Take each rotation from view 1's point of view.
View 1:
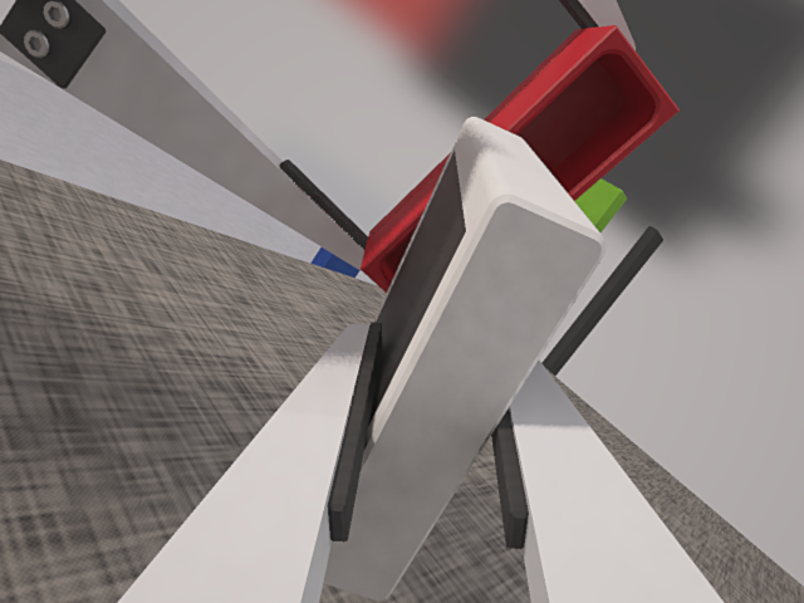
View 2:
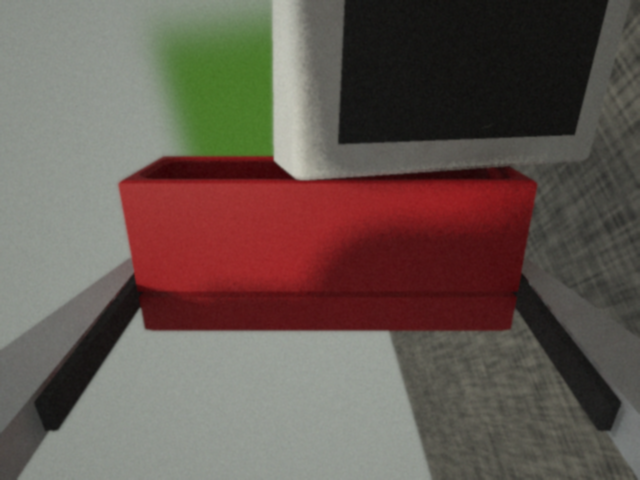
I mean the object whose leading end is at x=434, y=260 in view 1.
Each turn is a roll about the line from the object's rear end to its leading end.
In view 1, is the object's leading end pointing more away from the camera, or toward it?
away

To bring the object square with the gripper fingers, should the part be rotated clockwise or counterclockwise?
counterclockwise
